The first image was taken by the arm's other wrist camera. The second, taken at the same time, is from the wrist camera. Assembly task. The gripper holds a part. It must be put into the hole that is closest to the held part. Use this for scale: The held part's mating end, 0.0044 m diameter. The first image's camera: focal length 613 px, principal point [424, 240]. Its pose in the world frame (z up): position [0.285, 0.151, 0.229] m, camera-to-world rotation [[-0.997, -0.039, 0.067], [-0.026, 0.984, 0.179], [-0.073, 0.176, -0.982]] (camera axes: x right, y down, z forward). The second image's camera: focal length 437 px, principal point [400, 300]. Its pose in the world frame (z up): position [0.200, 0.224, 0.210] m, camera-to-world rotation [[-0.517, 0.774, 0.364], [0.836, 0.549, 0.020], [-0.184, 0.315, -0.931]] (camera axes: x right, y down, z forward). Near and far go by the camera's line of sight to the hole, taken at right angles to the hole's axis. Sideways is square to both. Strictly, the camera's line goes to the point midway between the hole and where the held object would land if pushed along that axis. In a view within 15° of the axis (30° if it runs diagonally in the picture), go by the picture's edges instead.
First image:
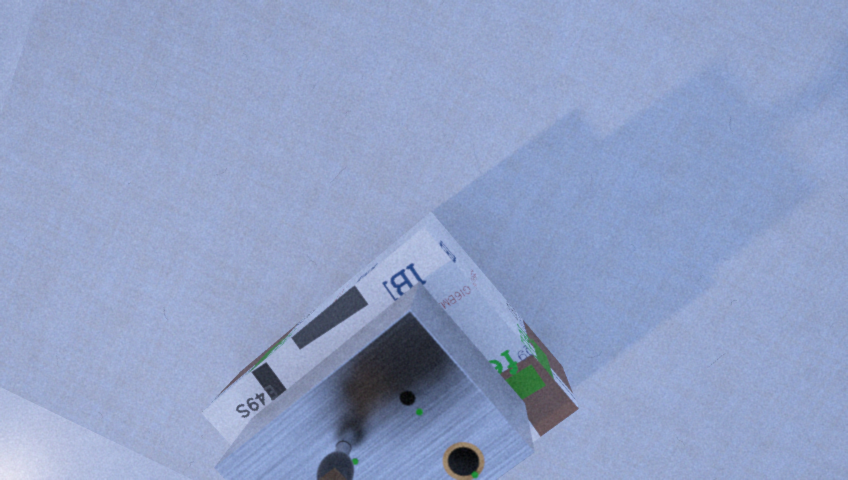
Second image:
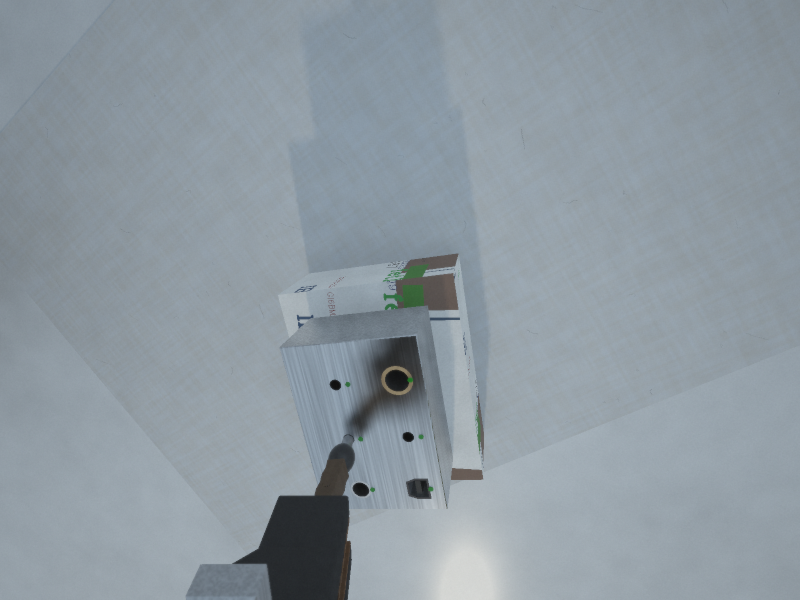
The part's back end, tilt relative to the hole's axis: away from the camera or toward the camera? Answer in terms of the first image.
Away
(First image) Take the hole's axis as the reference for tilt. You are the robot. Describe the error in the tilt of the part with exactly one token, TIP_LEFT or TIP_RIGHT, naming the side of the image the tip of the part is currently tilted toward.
TIP_LEFT
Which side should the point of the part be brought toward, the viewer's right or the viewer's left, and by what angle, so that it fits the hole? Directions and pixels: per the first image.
The viewer's right, 2°
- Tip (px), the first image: [343, 448]
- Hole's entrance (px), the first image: [343, 448]
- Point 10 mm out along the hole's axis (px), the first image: [335, 466]
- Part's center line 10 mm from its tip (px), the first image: [336, 469]
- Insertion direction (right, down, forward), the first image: [0.07, -0.18, 0.98]
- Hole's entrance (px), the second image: [348, 439]
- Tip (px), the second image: [348, 439]
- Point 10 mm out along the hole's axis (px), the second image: [340, 455]
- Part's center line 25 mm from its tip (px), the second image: [332, 485]
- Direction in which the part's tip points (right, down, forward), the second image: [0.12, -0.34, 0.93]
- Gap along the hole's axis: 0.3 mm
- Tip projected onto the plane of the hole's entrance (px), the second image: [348, 439]
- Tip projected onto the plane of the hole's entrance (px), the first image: [343, 447]
